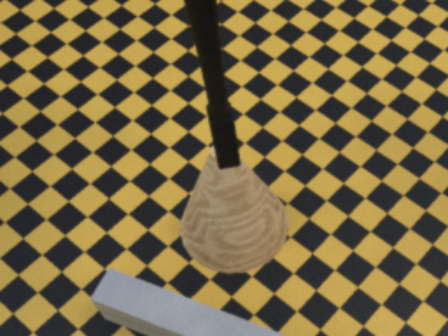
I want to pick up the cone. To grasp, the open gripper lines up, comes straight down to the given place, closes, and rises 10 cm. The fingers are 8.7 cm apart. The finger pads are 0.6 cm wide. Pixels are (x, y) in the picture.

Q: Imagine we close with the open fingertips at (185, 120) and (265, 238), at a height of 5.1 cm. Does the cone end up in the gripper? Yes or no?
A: Yes
